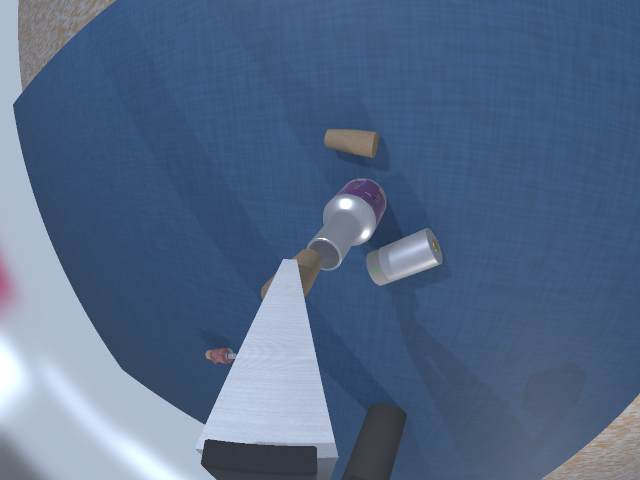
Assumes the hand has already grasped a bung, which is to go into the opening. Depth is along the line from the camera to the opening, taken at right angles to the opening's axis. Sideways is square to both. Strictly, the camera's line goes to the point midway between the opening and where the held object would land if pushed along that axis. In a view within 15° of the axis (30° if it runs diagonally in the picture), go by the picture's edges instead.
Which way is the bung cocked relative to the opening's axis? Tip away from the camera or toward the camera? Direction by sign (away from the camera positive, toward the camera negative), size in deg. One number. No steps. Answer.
0.0

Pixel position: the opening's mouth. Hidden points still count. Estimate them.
(323, 255)

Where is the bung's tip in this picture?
(310, 259)

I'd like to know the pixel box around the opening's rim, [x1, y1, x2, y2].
[308, 240, 339, 268]

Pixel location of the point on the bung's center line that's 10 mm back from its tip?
(303, 268)

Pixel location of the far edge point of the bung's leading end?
(304, 267)

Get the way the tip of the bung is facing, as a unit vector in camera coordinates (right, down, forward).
[0.38, -0.46, 0.80]

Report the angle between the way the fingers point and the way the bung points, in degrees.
24.3

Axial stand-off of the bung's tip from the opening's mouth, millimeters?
9 mm

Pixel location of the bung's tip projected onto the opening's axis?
(318, 262)

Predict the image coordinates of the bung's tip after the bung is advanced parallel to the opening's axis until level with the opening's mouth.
(316, 252)

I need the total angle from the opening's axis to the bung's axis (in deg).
0.0
